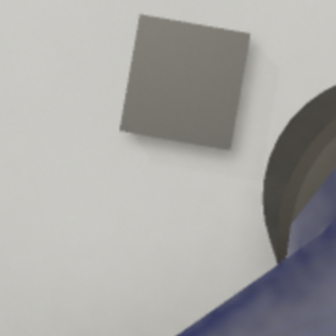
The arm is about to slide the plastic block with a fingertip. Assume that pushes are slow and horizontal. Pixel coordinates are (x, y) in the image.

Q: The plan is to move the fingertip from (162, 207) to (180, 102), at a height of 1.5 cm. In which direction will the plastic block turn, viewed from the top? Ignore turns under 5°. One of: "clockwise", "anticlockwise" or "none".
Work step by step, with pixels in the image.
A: In the image, it goes mostly up.
The center of mass is at (185, 80).
The push's line passes through the center of mass.
Pushing up, through the center of mass, slides it with almost no turn.
Answer: none
